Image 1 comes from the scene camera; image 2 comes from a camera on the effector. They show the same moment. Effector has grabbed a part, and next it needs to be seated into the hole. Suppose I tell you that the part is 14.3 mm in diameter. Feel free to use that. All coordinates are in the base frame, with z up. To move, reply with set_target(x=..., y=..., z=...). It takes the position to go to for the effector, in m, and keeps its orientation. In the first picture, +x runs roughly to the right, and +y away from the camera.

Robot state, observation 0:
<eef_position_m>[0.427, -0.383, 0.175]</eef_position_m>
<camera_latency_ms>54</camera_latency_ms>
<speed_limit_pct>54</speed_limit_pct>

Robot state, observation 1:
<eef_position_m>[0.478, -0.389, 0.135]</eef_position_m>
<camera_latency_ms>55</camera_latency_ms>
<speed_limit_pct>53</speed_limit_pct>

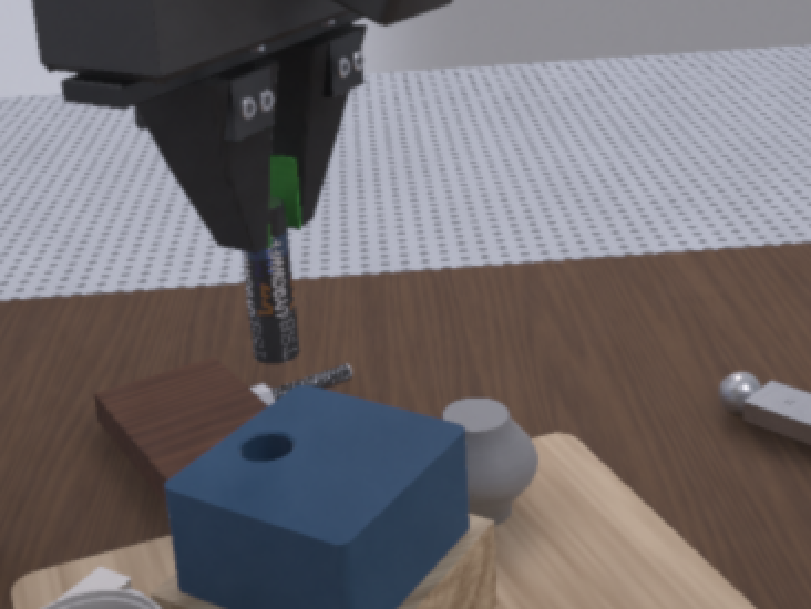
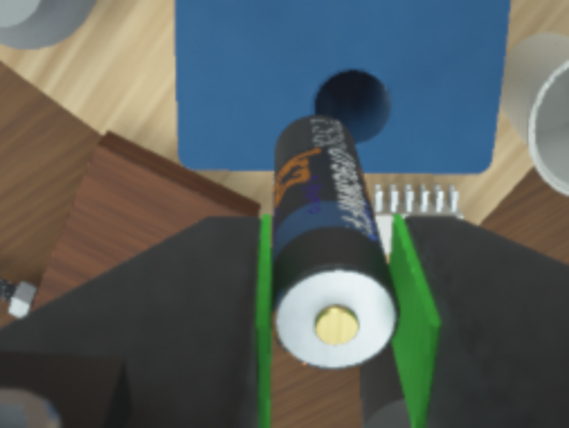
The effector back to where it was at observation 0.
set_target(x=0.427, y=-0.383, z=0.175)
